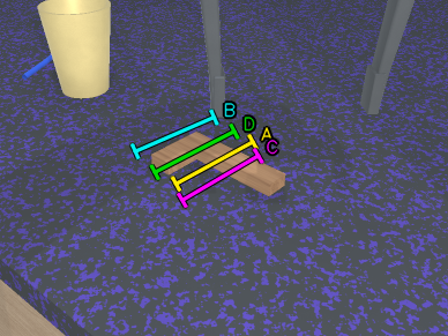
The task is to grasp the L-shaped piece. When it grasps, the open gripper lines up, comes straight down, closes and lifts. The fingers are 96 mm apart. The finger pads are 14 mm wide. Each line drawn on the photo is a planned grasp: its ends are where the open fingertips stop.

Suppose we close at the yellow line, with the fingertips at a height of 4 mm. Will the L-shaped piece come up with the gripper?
Yes.
